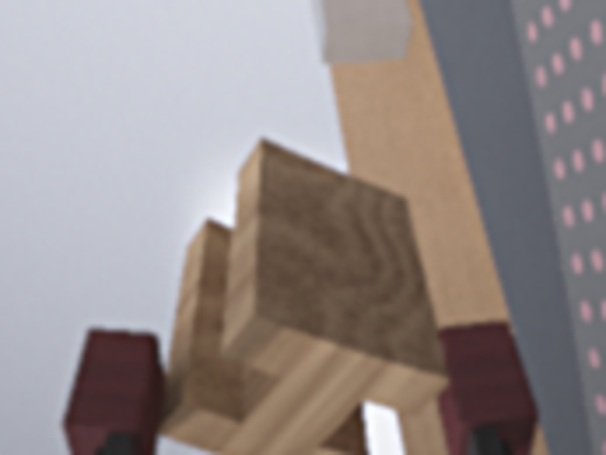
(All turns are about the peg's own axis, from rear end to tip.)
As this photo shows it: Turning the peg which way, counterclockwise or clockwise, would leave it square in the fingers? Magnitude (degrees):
30 deg counterclockwise
